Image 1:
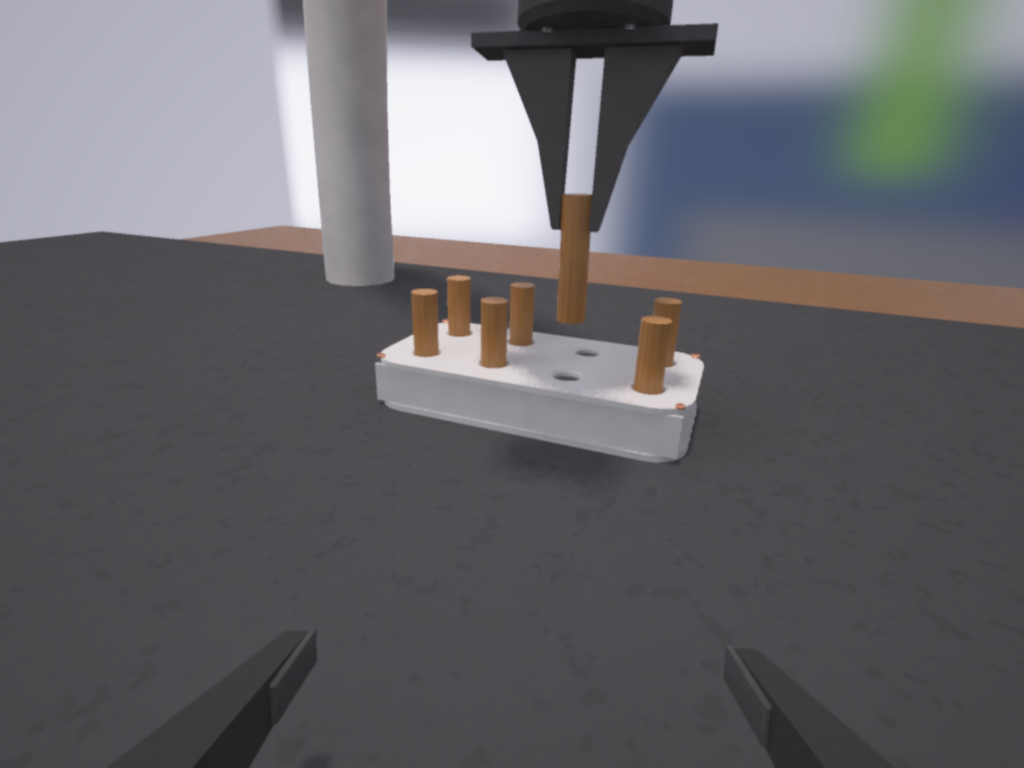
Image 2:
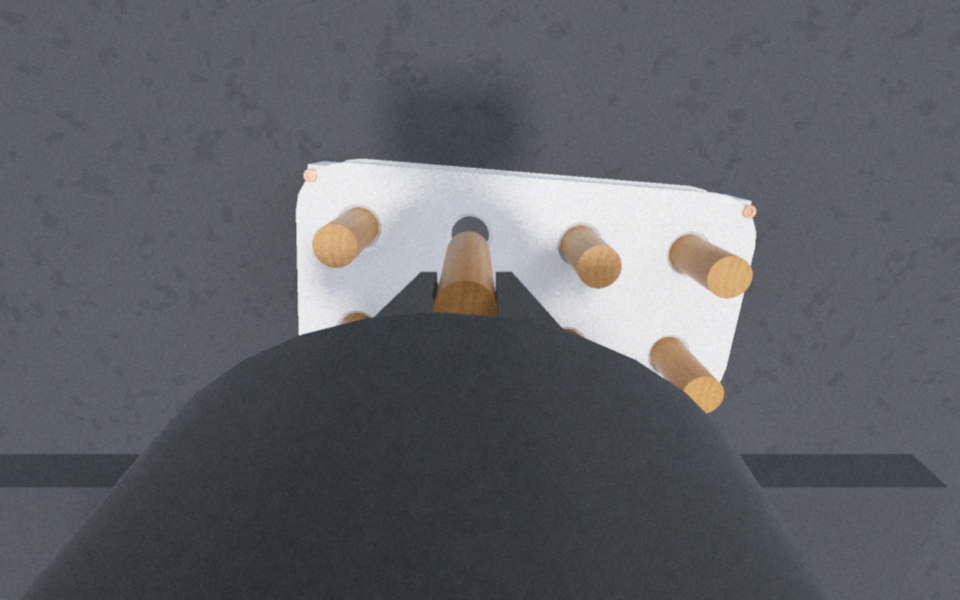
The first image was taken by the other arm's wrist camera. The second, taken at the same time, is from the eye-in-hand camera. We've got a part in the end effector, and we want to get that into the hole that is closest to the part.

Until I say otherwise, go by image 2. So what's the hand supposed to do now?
It's lined up and straight, so guide it straight in.
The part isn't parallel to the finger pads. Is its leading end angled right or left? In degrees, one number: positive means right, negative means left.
-1
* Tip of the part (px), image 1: [570, 320]
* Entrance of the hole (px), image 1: [567, 375]
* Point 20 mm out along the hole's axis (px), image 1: [569, 337]
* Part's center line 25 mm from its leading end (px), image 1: [573, 269]
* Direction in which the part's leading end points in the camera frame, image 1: [-0.01, 0.92, 0.39]
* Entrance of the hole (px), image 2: [469, 235]
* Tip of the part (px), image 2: [468, 253]
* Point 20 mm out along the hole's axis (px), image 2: [468, 247]
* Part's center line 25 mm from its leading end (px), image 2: [467, 272]
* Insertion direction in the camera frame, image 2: [0.00, -0.30, 0.95]
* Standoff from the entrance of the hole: 29.2 mm
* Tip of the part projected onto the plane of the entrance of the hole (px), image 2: [469, 235]
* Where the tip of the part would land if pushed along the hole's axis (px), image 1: [567, 375]
